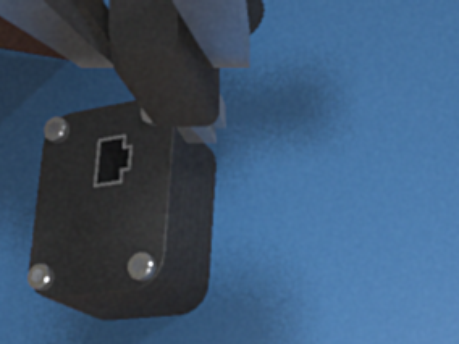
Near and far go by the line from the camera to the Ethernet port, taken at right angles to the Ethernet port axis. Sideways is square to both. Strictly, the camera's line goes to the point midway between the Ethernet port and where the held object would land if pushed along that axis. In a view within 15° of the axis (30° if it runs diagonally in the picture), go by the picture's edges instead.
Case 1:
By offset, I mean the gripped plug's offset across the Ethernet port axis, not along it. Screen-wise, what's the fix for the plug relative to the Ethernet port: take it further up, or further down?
Take it further down on the screen.
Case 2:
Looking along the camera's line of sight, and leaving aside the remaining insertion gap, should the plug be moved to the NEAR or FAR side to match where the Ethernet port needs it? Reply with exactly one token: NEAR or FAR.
FAR
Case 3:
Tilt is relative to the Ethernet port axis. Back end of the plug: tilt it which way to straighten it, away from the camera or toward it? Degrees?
Away from the camera, 19°
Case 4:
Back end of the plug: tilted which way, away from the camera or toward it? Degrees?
Toward the camera, 19°
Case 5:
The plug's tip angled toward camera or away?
away
